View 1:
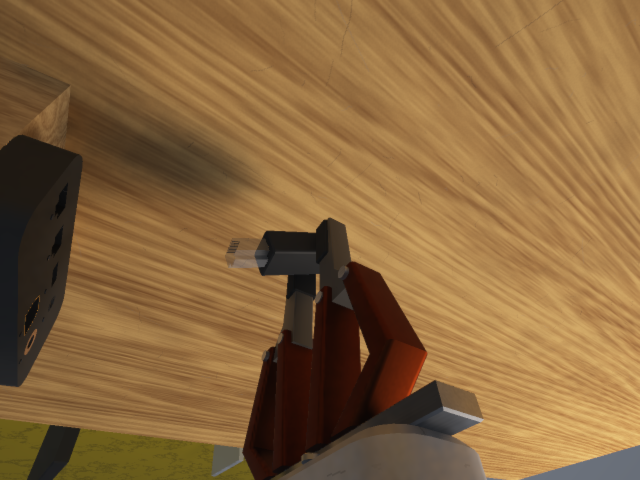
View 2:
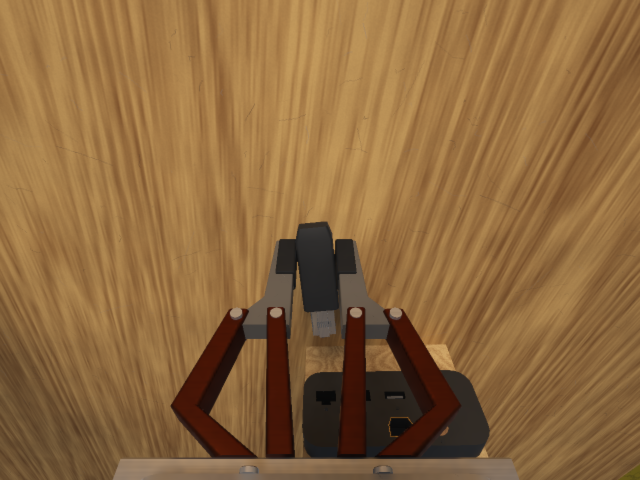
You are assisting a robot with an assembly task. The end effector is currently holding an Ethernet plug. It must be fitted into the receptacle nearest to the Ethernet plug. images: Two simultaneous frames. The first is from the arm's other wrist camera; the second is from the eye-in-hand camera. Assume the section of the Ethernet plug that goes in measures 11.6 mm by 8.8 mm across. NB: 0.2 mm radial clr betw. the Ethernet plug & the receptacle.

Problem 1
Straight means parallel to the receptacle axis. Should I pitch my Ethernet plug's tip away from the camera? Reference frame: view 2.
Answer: Yes.
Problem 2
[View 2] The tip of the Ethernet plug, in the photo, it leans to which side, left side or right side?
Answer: right
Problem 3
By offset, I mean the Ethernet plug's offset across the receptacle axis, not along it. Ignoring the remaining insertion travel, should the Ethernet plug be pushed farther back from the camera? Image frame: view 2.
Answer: Yes.
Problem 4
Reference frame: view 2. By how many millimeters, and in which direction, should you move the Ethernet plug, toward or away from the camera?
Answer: 1.3 mm away from the camera
